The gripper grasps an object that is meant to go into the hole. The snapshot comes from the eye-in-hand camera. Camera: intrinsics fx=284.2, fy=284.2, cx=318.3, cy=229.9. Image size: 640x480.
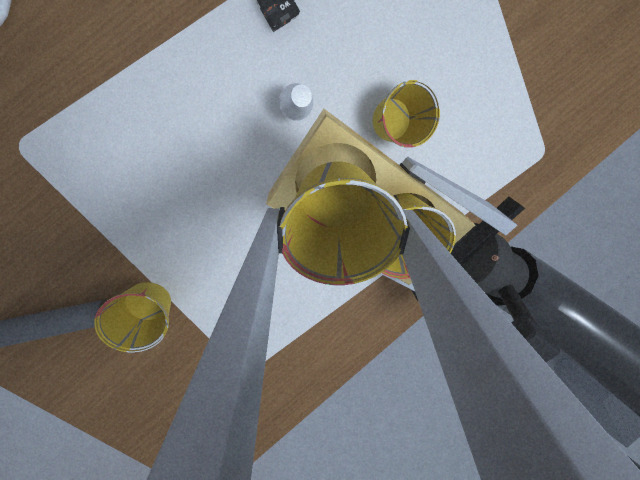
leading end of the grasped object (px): (336, 197)
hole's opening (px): (335, 184)
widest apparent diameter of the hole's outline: 82 px
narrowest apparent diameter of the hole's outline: 75 px
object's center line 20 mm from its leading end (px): (339, 217)
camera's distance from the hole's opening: 17.9 cm
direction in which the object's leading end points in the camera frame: [-0.02, -0.56, 0.82]
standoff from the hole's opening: 27.5 mm
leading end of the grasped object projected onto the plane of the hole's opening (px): (331, 178)

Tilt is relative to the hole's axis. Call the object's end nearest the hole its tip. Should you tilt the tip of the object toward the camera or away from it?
away

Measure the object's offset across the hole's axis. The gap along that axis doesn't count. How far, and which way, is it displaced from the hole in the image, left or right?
1.7 mm left

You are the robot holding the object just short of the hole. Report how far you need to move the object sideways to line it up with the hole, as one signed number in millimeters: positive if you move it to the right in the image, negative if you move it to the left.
+1.7 mm

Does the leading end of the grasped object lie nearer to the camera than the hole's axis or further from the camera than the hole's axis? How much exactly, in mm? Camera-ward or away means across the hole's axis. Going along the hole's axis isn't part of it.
4.6 mm nearer

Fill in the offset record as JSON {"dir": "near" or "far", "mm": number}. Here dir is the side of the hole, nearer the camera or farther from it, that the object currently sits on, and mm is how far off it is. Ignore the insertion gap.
{"dir": "near", "mm": 4.6}
